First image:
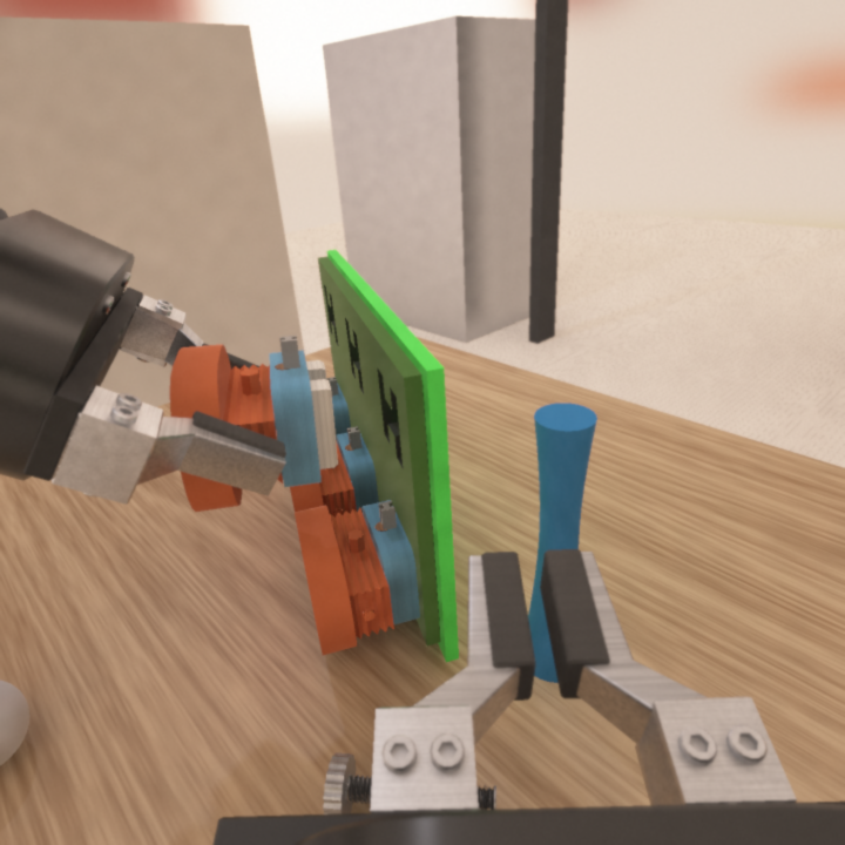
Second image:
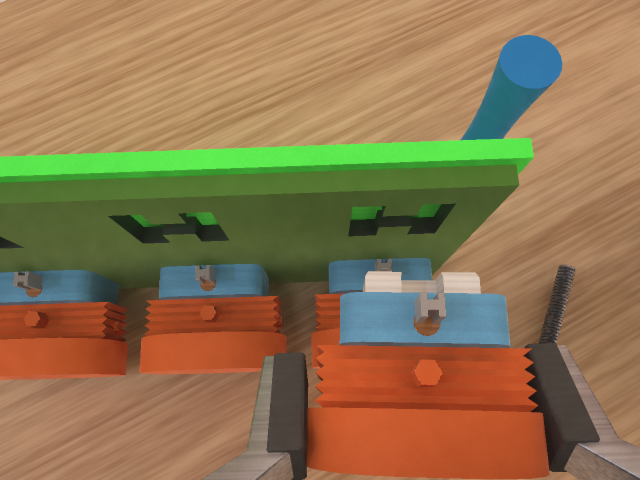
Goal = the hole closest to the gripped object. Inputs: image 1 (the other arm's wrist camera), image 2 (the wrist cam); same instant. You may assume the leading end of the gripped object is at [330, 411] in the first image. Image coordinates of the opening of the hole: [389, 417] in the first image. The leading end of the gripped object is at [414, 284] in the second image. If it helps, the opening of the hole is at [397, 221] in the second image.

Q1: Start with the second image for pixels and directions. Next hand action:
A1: Swing the gripped object's rear end 3° to the right and 4° away from the viewer, pivoting on its tip. Move the gripped object 3.4 mm to the left and 7.2 mm away from the viewer. Then guide it straight in.

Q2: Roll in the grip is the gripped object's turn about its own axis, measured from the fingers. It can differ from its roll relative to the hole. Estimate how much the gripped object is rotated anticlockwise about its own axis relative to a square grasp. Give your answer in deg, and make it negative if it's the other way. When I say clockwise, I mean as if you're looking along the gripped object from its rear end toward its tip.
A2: 0
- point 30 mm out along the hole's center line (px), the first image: [308, 432]
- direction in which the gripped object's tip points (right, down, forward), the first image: [0.97, -0.12, 0.20]
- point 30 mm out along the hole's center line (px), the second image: [405, 319]
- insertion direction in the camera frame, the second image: [-0.03, -0.96, 0.27]
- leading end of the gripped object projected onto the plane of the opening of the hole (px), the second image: [408, 213]
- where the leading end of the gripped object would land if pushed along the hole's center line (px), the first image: [389, 400]

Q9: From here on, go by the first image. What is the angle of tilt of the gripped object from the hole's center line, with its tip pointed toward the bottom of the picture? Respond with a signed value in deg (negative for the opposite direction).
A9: +4

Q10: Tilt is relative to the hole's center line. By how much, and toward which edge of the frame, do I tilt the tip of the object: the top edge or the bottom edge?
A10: 4° toward the top edge

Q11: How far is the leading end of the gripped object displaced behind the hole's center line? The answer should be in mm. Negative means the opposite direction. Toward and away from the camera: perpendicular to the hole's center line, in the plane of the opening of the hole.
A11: -5.3

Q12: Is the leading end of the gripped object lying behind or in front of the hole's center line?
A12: in front

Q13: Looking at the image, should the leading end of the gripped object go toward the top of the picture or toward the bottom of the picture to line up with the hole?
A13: down

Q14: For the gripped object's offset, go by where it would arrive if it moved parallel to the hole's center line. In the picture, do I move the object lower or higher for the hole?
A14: Move it lower in the picture.
